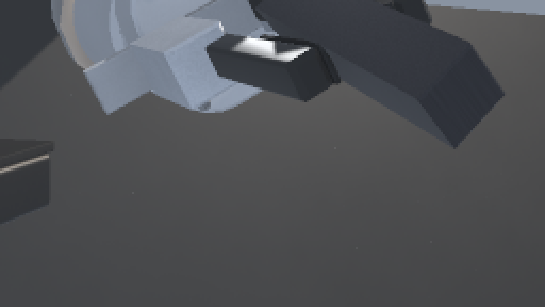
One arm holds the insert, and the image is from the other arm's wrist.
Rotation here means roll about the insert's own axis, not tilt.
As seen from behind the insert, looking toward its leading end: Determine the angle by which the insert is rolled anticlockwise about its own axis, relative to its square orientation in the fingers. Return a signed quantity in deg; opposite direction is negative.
-17

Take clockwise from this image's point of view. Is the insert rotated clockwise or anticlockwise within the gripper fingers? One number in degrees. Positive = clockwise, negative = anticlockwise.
-17

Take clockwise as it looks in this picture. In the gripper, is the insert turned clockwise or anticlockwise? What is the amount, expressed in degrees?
17 degrees anticlockwise
